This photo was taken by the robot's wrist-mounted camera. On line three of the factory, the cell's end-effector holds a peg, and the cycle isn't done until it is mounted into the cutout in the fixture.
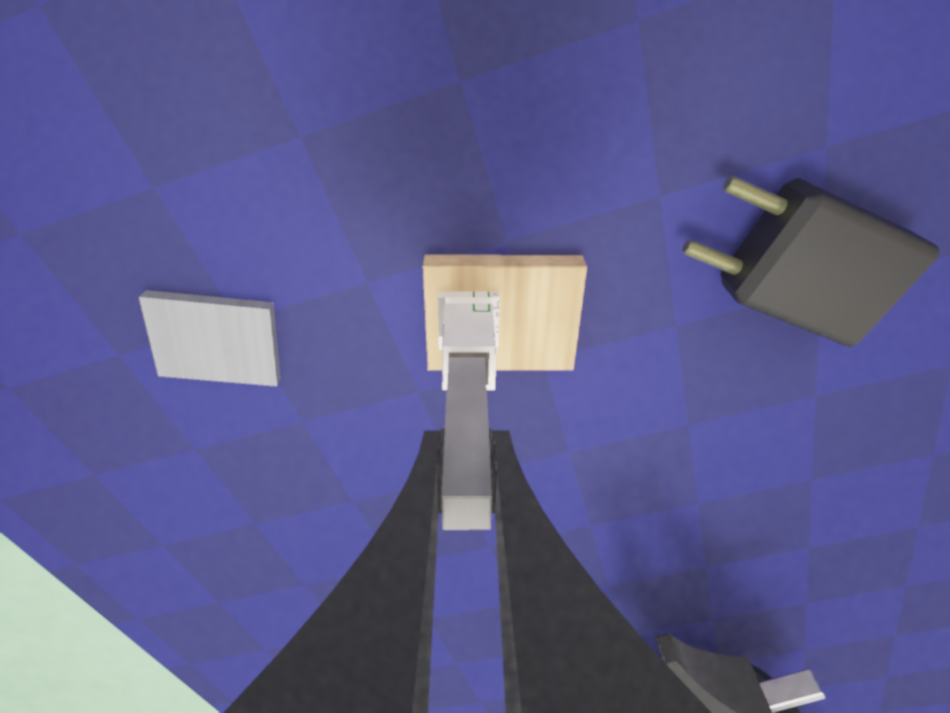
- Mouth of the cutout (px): [468, 368]
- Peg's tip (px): [466, 371]
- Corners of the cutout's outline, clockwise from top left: [448, 351], [489, 351], [488, 385], [448, 385]
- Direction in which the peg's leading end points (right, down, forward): [-0.01, -0.56, 0.83]
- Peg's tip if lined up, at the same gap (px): [468, 371]
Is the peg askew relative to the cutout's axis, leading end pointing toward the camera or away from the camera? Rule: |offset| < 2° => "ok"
ok
